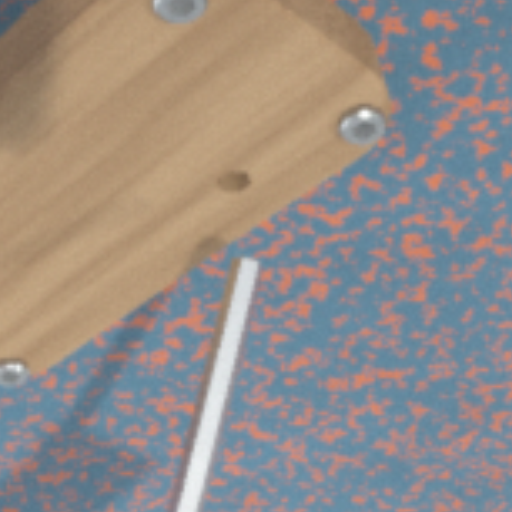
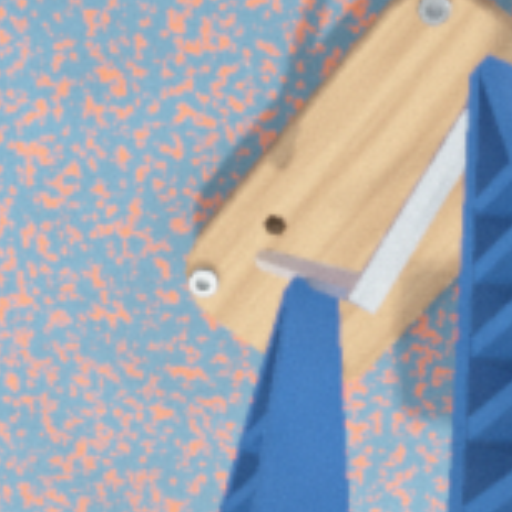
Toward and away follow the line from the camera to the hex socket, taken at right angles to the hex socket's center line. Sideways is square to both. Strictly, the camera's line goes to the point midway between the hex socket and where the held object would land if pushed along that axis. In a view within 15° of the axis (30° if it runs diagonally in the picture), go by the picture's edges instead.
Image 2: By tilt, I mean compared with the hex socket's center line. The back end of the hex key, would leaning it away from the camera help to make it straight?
Yes

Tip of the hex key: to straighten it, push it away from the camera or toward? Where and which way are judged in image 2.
Toward

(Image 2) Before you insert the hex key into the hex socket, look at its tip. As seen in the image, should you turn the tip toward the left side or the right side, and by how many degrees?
The right side, 9 degrees

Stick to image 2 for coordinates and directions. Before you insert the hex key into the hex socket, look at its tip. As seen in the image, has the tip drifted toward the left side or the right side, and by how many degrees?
The left side, 9 degrees
